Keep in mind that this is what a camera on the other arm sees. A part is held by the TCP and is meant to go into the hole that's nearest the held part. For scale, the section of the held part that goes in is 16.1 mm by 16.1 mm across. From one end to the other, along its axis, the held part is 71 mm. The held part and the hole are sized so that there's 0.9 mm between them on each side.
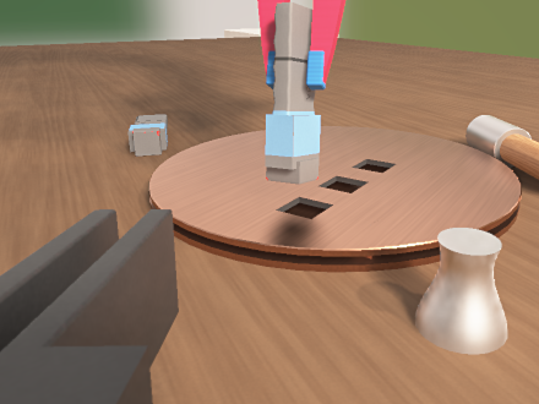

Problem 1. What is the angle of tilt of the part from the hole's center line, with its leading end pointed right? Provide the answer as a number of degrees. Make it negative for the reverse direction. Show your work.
Leading end at (292, 180)
50 mm back along its center line: (295, 59)
If it were straight, that would be at (290, 59)
The difference has a component of 5.0 px right
At about 2.5 px/mm, that's 5.0 / 2.5 = 2.0 mm
Its top leans asin(2.0 / 50) = 2° that way, so its leading end points left
Answer: -2
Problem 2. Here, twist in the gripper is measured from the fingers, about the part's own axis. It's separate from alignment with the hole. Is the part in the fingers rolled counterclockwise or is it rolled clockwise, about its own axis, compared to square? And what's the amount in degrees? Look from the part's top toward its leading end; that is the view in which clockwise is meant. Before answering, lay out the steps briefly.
Across its leading end, its midline runs from (277, 178) to (308, 181)
Square in the fingers, that would run from (275, 179) to (310, 181)
So it's rolled about 18° clockwise
Answer: clockwise, 18 deg
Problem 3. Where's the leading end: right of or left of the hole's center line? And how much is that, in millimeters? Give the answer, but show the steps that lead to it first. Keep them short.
Leading end at (292, 180), hole at (305, 207)
Gap along the axis ≈ 11.0 mm
Pushed straight in, it lands at (292, 204)
Its miss has a component of 12.0 px left
Scale that way ≈ 2.34 px/mm
Offset = 12.0 / 2.34 = 5.1 mm
Answer: left, 5.1 mm
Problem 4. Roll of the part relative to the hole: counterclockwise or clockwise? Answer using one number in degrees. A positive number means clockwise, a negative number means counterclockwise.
-3
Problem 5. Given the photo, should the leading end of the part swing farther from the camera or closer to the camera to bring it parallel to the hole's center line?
farther
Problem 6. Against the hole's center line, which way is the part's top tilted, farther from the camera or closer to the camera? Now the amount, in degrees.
farther, 11 deg
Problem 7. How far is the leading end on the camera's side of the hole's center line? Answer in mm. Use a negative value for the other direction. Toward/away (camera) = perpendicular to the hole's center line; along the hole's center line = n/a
-3.9
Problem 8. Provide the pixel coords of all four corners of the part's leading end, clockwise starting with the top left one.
(267, 180), (286, 176), (317, 179), (298, 184)
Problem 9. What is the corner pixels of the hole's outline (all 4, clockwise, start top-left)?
(275, 210), (299, 196), (333, 204), (311, 219)
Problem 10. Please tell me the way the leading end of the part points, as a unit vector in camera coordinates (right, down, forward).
[-0.03, 0.99, 0.14]
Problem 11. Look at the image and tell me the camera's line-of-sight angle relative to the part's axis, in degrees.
81 deg
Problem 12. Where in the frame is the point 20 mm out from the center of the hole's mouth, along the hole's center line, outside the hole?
(304, 162)
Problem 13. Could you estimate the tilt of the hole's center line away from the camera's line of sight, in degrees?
67 deg
